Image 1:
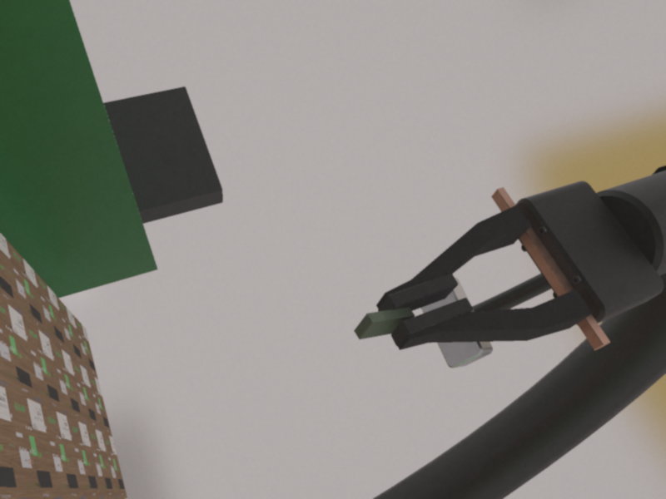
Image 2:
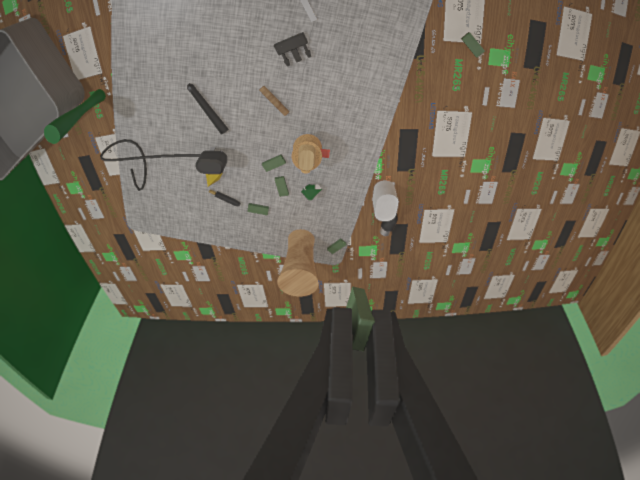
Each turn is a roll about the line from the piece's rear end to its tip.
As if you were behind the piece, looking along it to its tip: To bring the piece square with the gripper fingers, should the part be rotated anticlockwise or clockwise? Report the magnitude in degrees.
anticlockwise, 10 deg

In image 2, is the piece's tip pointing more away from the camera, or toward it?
away

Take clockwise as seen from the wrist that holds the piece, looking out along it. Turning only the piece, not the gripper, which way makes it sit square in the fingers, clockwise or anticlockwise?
anticlockwise
